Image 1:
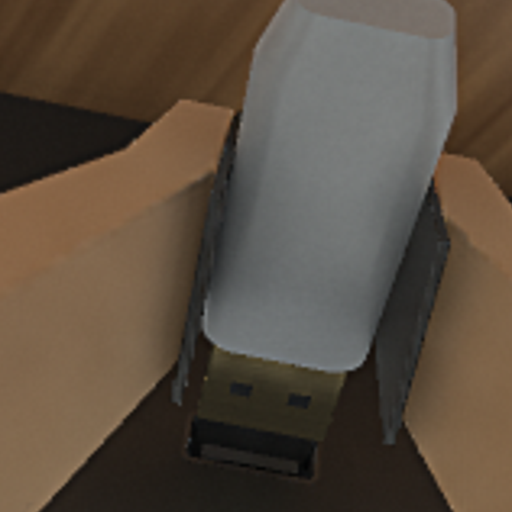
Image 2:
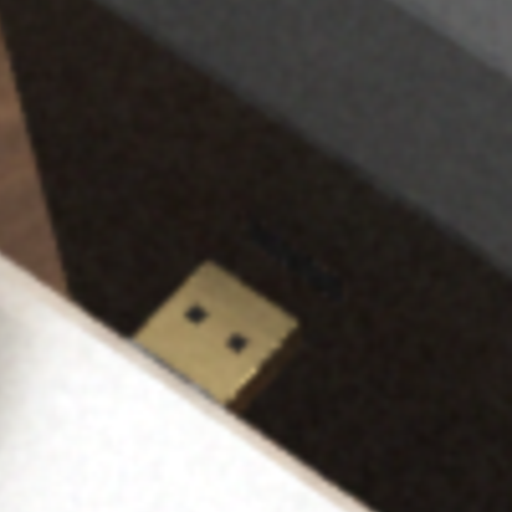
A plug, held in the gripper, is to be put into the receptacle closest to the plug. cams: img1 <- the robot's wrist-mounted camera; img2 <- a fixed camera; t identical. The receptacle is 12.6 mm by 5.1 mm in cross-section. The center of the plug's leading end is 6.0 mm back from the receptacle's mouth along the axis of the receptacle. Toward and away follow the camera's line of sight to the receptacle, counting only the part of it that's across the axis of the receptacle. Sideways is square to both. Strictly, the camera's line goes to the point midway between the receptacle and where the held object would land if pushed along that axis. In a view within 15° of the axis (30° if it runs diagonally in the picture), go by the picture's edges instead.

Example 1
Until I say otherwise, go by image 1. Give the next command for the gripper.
It's lined up and straight, so push it straight in.

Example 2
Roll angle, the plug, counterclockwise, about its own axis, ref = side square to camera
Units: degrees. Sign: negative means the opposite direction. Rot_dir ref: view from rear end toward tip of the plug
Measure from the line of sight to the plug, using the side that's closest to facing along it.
5
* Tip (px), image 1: (263, 411)
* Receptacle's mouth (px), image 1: (252, 446)
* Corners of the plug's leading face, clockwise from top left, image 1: (204, 380), (327, 404), (323, 443), (196, 418)
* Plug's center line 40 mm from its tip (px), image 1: (355, 78)
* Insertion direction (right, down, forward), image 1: [-0.18, 0.70, 0.69]
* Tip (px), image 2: (256, 301)
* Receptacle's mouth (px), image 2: (295, 260)
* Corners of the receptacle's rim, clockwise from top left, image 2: (244, 214), (342, 280), (345, 307), (249, 241)
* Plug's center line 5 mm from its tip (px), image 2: (223, 336)
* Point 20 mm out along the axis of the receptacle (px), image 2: (165, 400)
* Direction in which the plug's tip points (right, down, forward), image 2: [0.62, -0.73, 0.29]
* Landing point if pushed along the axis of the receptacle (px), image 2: (294, 260)
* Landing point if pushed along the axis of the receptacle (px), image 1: (253, 447)
